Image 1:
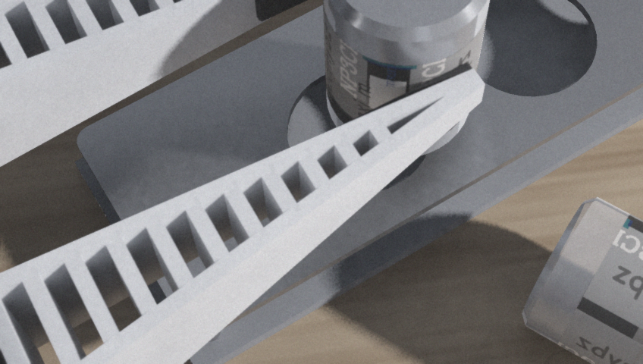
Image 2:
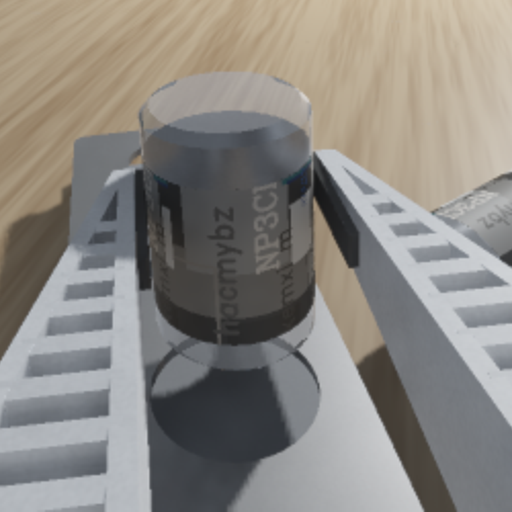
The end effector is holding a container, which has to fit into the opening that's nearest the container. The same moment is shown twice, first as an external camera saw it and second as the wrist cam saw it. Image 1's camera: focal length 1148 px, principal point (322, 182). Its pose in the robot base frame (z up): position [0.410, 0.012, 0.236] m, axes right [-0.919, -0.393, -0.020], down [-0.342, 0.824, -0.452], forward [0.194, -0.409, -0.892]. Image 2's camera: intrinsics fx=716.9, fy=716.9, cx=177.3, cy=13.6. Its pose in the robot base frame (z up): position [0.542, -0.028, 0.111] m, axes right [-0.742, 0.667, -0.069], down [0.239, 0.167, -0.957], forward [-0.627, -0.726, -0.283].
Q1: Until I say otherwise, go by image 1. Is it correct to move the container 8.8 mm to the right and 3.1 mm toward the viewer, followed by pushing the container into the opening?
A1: No. That move goes the wrong way. Shift the container 8.8 mm to the left and 3.1 mm toward the viewer. Then guide it straight in.
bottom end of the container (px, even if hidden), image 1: (398, 99)
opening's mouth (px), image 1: (359, 128)
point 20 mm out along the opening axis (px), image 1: (360, 84)
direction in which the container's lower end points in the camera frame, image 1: [0.02, 0.45, 0.89]
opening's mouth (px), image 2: (234, 387)
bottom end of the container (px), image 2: (235, 317)
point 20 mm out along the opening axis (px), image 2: (229, 305)
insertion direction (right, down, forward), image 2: [0.07, 0.96, 0.28]
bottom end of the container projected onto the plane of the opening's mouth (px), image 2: (237, 353)
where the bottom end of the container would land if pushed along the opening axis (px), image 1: (396, 119)
